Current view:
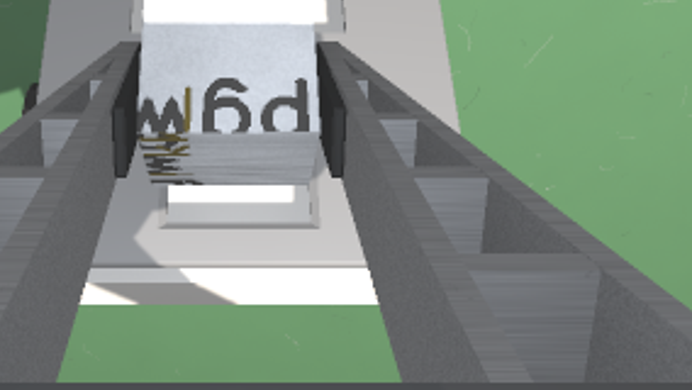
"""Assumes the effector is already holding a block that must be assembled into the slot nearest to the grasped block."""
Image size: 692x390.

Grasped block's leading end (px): (230, 114)
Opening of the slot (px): (238, 154)
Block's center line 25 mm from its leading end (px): (228, 59)
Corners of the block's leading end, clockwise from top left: (158, 49), (302, 48), (309, 185), (152, 186)
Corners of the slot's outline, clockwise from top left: (171, 93), (304, 93), (311, 221), (166, 221)
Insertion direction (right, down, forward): [0.00, 0.49, 0.87]
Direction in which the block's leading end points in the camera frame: [0.02, 0.46, 0.89]
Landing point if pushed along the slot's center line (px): (230, 164)
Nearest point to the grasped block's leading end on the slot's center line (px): (239, 103)
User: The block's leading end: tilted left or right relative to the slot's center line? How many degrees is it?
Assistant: Right, 1 degree
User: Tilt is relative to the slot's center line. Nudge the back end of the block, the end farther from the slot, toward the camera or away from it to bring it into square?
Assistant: Away from it
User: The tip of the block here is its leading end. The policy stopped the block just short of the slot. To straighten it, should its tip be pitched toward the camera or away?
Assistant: Its tip should be pitched toward the camera.
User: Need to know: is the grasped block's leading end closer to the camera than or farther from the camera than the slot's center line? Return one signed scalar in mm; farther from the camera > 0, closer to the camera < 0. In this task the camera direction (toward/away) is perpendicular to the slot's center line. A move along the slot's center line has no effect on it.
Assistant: -2.7
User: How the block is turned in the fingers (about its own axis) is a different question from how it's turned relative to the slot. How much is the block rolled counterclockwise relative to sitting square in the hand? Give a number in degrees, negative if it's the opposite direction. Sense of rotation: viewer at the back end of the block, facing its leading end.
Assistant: 0
